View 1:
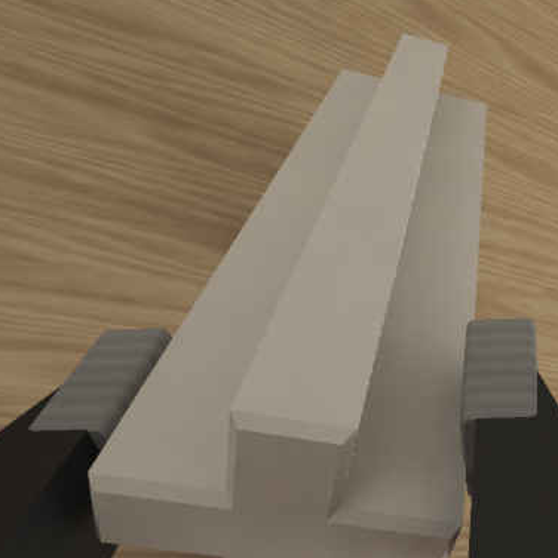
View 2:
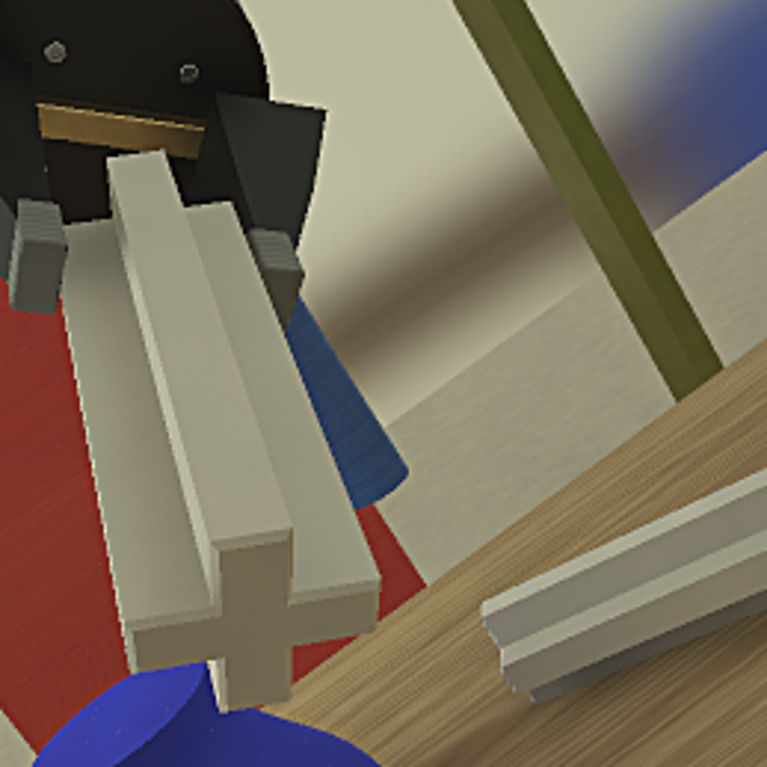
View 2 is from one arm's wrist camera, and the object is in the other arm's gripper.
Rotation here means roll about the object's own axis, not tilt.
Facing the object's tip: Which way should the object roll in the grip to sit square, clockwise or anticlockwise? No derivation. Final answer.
Clockwise
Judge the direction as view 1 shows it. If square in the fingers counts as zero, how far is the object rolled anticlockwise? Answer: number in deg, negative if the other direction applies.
-17
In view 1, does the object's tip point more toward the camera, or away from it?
Away
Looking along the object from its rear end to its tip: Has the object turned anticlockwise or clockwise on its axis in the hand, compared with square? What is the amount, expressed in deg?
17° clockwise
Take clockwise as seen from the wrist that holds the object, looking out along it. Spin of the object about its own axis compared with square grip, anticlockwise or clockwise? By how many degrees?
17° clockwise
